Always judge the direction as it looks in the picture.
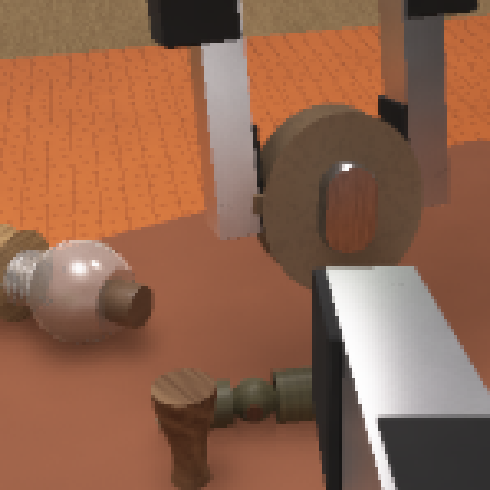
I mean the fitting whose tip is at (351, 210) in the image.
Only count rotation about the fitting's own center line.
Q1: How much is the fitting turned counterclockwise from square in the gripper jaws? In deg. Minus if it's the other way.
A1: -7
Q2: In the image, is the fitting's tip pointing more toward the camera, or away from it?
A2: toward
